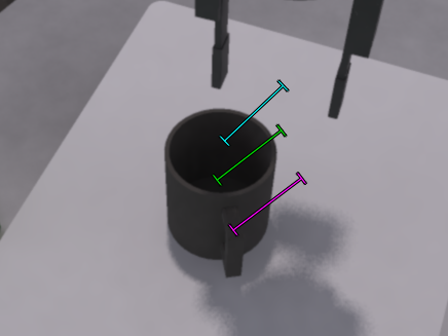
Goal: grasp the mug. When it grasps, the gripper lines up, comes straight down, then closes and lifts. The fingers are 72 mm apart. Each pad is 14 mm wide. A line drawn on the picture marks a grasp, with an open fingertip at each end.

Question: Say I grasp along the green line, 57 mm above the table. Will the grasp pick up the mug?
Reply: Yes.
